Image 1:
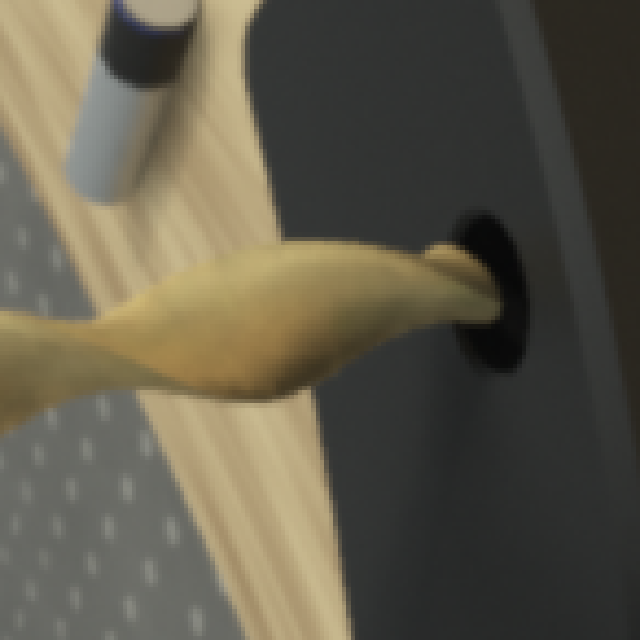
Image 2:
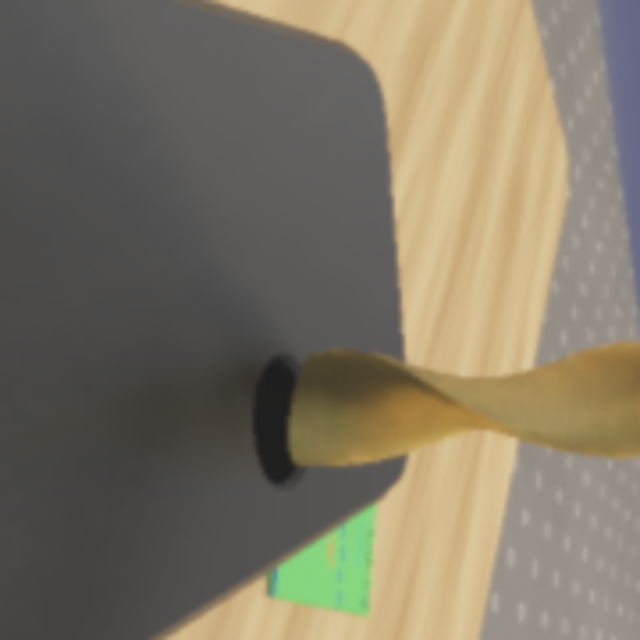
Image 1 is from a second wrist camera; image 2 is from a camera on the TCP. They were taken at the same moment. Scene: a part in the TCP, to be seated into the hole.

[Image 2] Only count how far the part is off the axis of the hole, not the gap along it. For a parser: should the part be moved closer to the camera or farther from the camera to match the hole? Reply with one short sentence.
It should be moved closer to the camera.

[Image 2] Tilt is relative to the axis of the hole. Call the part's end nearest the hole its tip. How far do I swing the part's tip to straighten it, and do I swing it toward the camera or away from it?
2°, toward the camera

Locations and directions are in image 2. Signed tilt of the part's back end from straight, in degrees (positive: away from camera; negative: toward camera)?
-2°

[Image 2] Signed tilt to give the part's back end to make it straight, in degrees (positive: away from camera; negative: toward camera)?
+2°

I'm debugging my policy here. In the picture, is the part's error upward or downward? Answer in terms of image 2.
Upward

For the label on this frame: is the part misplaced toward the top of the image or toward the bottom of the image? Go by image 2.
Top
